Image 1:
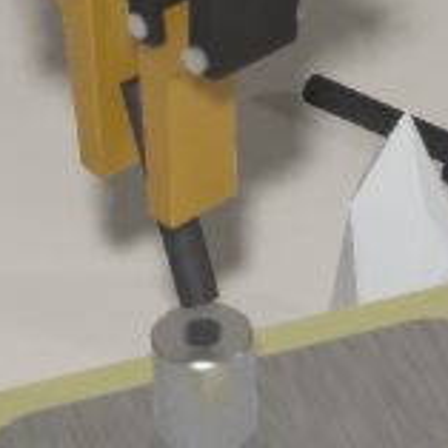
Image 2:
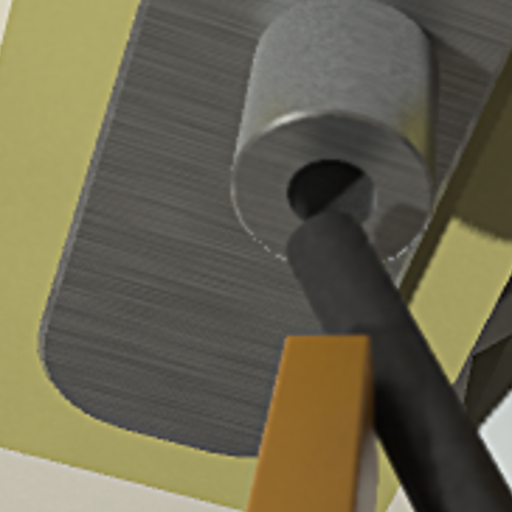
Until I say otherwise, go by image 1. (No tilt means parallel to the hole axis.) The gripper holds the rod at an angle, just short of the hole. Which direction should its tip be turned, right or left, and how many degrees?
Left, 12 degrees
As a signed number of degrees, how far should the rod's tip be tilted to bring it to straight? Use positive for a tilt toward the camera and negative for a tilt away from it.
-20°
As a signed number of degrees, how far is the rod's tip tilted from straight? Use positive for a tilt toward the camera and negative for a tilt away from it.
+20°
